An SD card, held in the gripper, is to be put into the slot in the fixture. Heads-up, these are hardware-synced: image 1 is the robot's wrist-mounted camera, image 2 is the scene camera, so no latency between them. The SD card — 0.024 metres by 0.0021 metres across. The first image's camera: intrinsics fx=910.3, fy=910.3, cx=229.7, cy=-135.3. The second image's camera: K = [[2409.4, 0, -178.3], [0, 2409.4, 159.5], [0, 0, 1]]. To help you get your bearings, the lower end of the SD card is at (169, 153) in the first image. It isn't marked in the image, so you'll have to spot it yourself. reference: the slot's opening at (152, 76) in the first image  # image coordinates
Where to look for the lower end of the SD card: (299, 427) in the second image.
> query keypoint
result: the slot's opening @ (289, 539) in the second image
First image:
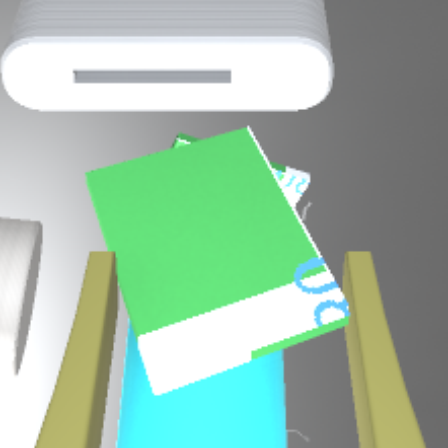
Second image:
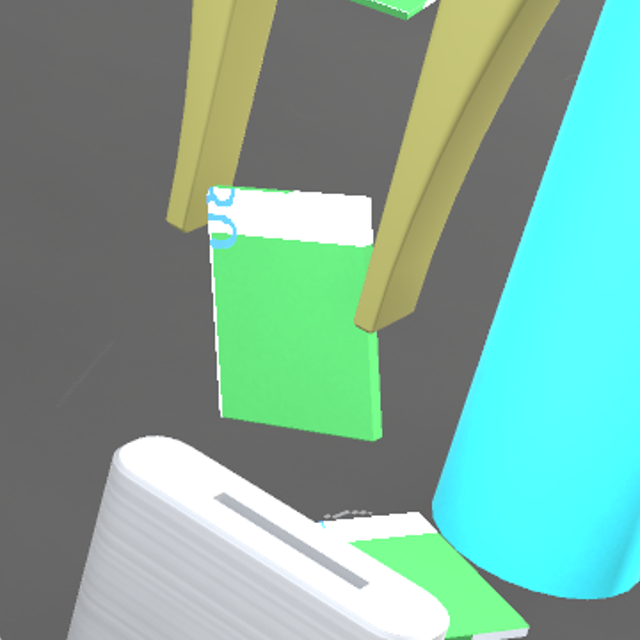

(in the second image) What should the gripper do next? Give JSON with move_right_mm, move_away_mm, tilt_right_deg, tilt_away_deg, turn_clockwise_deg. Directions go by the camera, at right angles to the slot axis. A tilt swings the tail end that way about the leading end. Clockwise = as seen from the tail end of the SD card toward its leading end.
{"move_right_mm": 2.9, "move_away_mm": -2.1, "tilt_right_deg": 18, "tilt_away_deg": -11, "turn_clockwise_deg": 0}
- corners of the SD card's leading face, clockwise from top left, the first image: (85, 171), (248, 125), (248, 136), (86, 182)
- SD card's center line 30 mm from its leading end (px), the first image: (250, 338)
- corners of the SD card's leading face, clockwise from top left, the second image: (220, 417), (229, 413), (382, 438), (373, 442)
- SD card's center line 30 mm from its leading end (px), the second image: (287, 206)
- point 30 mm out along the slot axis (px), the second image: (346, 349)
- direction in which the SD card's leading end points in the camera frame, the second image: [0.09, 0.98, 0.17]
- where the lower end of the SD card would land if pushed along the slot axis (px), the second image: (271, 525)
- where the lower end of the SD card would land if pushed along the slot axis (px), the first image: (175, 79)
